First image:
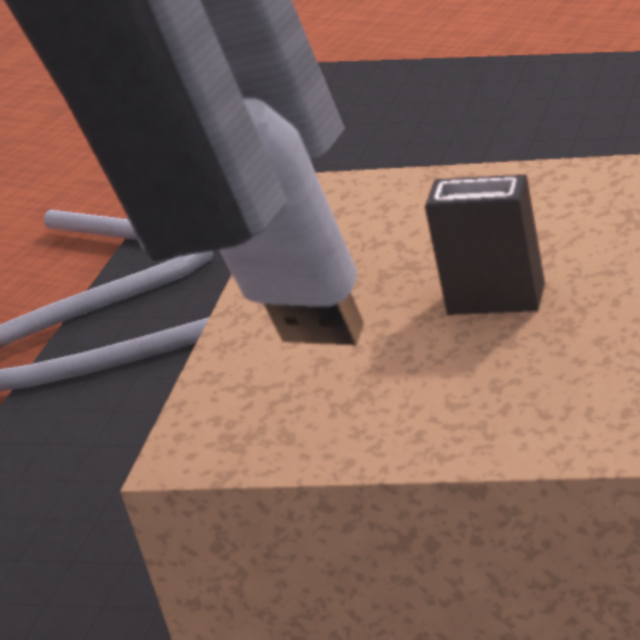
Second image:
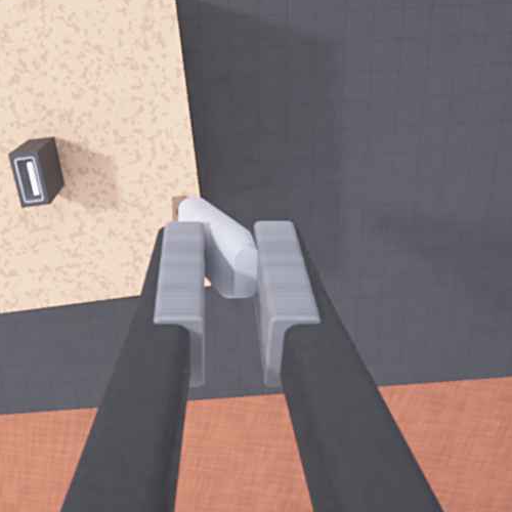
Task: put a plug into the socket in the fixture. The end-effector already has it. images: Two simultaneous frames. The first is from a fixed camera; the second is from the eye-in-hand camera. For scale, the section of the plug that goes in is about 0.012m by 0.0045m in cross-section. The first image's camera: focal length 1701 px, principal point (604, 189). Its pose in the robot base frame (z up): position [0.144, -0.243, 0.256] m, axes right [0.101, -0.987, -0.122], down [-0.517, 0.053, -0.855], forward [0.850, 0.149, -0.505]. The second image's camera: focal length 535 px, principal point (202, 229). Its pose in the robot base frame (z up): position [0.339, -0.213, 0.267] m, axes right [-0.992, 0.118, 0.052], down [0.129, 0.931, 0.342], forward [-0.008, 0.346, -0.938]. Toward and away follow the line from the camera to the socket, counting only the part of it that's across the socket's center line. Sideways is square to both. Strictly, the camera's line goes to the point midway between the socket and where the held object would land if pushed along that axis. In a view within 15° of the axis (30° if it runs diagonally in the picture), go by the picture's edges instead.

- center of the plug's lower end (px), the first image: (323, 332)
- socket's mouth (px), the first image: (475, 188)
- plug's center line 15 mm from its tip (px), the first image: (294, 270)
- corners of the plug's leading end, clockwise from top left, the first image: (290, 319), (365, 322), (357, 346), (281, 343)
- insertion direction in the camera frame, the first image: [0.12, 0.85, 0.50]
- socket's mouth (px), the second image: (29, 180)
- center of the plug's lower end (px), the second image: (179, 214)
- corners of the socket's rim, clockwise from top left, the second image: (15, 160), (32, 158), (42, 199), (25, 201)
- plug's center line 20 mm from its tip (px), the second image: (202, 235)
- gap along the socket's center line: 0.9 mm
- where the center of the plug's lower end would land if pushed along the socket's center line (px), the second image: (179, 213)
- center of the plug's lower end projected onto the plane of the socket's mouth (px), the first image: (324, 337)
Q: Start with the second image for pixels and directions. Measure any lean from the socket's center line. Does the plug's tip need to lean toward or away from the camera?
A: It needs to lean toward the camera.
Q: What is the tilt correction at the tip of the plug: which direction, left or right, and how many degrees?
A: Right, 15°
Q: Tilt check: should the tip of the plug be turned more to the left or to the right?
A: right
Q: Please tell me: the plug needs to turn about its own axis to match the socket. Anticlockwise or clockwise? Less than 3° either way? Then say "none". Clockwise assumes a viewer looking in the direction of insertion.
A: anticlockwise
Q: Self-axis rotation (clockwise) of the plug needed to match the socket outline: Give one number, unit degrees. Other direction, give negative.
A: -6
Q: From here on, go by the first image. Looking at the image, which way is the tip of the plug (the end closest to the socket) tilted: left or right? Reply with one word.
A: right
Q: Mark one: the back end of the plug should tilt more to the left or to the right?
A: right
